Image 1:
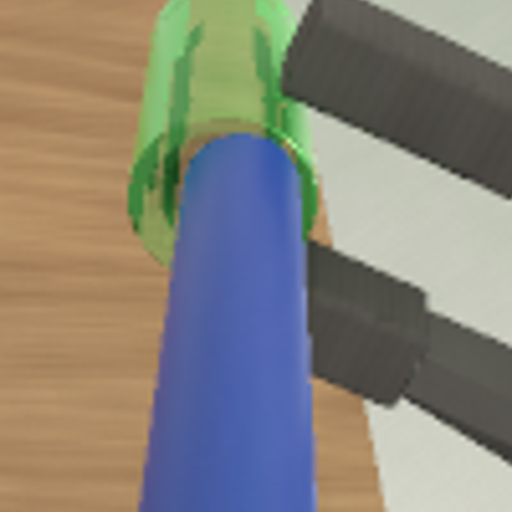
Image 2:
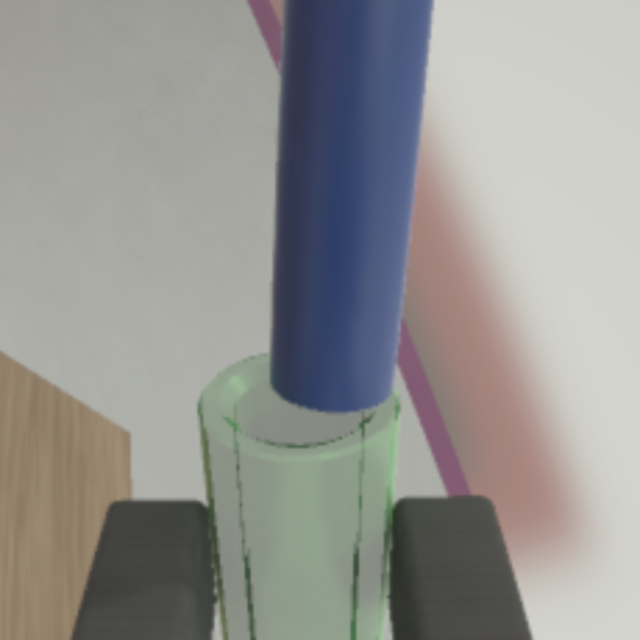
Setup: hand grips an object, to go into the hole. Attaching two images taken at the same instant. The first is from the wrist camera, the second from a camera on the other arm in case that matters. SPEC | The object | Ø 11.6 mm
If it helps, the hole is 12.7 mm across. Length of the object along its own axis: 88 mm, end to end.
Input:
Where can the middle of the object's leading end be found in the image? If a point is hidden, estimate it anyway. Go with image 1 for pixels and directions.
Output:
x=241, y=188

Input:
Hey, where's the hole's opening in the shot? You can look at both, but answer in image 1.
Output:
x=222, y=202

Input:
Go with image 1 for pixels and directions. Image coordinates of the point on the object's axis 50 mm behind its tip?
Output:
x=232, y=418

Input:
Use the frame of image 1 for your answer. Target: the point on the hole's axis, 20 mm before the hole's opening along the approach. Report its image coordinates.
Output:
x=221, y=289

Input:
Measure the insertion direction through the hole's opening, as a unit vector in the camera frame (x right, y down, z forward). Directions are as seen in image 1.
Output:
[0.00, -0.61, 0.79]

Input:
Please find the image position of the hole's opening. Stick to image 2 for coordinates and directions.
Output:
x=298, y=397

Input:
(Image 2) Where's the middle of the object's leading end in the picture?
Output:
x=331, y=380

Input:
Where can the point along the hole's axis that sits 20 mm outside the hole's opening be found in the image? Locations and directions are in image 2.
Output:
x=296, y=199

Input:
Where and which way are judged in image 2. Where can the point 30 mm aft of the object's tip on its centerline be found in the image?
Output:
x=354, y=56

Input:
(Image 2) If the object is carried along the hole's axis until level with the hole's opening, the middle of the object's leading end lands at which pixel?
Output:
x=331, y=401

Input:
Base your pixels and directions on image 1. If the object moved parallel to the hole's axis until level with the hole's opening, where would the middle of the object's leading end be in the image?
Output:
x=241, y=179

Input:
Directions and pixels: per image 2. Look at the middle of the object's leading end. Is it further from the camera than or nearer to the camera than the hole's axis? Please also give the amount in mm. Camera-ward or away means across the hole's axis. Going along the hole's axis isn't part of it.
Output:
Nearer, 1 mm

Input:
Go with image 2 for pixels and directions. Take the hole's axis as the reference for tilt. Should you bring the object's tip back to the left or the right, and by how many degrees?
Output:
The right, 3°

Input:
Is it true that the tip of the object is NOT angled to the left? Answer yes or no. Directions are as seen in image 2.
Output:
no

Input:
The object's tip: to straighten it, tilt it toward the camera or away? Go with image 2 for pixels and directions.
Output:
Away, by 2°.

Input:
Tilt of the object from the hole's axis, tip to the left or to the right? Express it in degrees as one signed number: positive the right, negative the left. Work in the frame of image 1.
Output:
+1
